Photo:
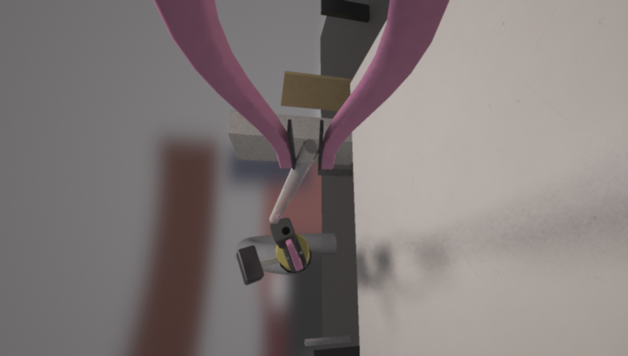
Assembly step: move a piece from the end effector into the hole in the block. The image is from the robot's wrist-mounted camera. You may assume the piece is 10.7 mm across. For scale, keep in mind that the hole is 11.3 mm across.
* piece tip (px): (274, 219)
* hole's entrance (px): (285, 230)
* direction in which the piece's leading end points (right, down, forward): [-0.28, 0.43, 0.86]
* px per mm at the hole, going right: 0.8
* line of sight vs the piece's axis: 17.8°
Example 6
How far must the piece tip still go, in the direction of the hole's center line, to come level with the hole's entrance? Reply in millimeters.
Can't tell exactly from nearly end-on: roughly 43 to 77 mm. A look from the side would help.
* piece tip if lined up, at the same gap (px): (280, 217)
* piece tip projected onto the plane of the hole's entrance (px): (280, 231)
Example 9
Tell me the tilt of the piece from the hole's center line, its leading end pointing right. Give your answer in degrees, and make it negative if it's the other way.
-15.9
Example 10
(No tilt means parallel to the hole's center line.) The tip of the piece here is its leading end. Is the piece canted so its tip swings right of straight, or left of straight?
Left
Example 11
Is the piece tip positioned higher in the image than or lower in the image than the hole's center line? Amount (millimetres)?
lower, 1 mm
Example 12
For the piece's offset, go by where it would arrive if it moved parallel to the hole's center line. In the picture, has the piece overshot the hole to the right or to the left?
It has overshot to the left.
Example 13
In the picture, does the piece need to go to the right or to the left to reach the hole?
It needs to go to the right.
